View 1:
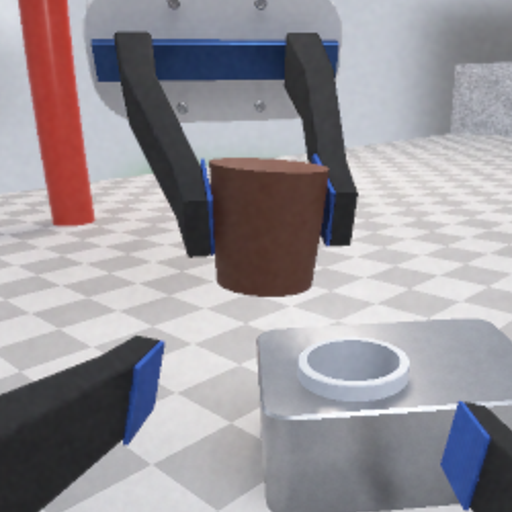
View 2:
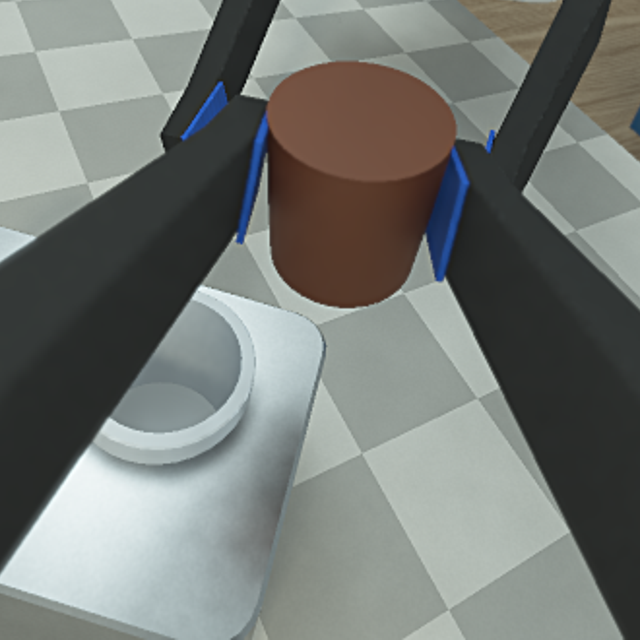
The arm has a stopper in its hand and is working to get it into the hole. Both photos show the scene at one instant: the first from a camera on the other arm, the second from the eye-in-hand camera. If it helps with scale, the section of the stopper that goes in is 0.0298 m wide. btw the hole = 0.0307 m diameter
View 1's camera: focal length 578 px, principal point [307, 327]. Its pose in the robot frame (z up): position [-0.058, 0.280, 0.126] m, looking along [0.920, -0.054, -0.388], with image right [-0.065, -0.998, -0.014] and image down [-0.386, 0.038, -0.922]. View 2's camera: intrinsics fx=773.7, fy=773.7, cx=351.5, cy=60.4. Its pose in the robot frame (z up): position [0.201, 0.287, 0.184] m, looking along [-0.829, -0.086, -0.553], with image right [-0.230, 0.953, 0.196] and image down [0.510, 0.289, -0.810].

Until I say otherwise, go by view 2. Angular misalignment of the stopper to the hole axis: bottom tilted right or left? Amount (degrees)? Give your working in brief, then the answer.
Bottom at [342, 248]
30 mm back along its center line: [360, 125]
If it were straight, that would be at [375, 127]
The difference has a component of 15.4 px left
At about 5.95 px/mm, that's 15.4 / 5.95 = 2.6 mm
Its back end leans asin(2.6 / 30) = 5° that way, so its bottom points right
Answer: Right, 5°
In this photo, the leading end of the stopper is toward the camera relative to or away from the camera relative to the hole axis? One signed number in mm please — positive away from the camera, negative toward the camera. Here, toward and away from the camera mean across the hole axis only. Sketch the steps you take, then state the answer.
View 2: bottom at [342, 248], hole at [165, 359]
View 1: bottom at [264, 281], hole at [353, 359]
Let g be the gap along the axis, d the offset away from view 2's camera, and s the offset to the right in view 2
s ≈ 29.6 mm
In view 2 it looks 20.2 mm out along the axis: 0.56 g + 0.82 d - 0.13 s = 20.2
In view 1 it looks 21.4 mm out along the axis: 0.9 g - 0.41 d - 0.14 s = 21.4
Solving: g = 31.8 mm, d = 7.6 mm
Answer: 7.6
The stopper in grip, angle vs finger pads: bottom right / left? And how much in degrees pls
Right, 5°
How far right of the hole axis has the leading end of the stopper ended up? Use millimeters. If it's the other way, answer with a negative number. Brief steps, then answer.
Bottom at [342, 248], hole at [165, 359]
Gap along the axis ≈ 31.9 mm
Pushed straight in, it lands at [313, 350]
Its miss has a component of 144.0 px right
Scale that way ≈ 4.86 px/mm
Offset = 144.0 / 4.86 = 29.6 mm
Answer: 29.6
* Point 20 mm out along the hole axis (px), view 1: [354, 301]
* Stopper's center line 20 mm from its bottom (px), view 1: [267, 211]
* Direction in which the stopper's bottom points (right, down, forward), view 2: [-0.11, 0.82, 0.56]
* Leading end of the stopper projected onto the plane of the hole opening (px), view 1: [269, 381]
